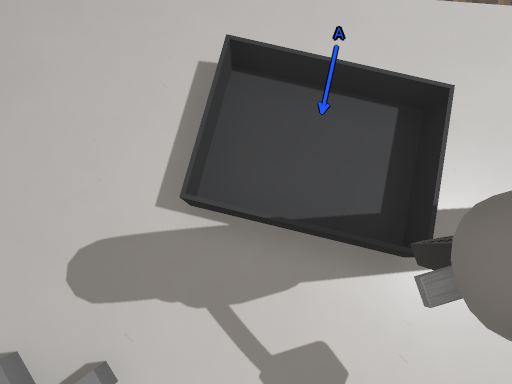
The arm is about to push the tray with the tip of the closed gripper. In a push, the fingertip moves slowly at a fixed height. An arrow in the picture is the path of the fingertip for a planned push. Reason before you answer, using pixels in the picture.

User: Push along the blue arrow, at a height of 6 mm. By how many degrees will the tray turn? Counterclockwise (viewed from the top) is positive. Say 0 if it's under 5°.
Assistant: Center of mass: (314, 151)
Path: (336, 46) to (322, 112)
The line of the push goes through the center of mass.
That leaves almost no lever to turn it.
Answer: 0
